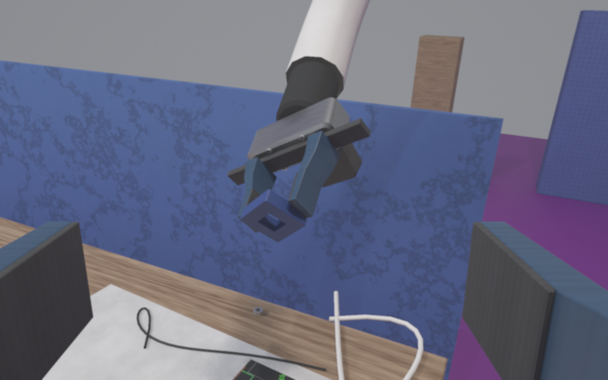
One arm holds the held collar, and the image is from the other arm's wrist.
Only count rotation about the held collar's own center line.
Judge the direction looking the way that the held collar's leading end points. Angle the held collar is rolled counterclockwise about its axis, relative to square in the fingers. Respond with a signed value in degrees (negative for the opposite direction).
-16
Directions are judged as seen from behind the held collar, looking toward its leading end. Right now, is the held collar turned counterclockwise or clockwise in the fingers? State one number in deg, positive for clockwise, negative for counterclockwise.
16
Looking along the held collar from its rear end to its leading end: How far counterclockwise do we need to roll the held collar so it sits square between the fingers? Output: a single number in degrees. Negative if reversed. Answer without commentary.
16
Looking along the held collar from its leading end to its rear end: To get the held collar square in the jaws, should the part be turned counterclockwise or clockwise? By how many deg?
clockwise, 16°
